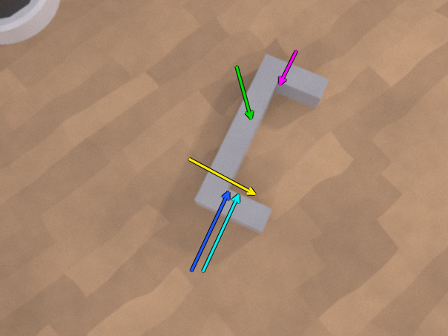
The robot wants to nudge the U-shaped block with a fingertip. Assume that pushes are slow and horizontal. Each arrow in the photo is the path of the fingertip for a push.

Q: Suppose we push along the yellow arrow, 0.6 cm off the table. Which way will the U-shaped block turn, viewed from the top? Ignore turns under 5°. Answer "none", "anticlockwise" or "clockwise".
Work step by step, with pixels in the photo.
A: The push goes from (189, 159) to (254, 193).
In the photo, it goes mostly right.
The center of mass is at (253, 137).
The push's line passes below the center of mass.
Pushing right, below the center of mass, turns it counterclockwise.
Answer: anticlockwise
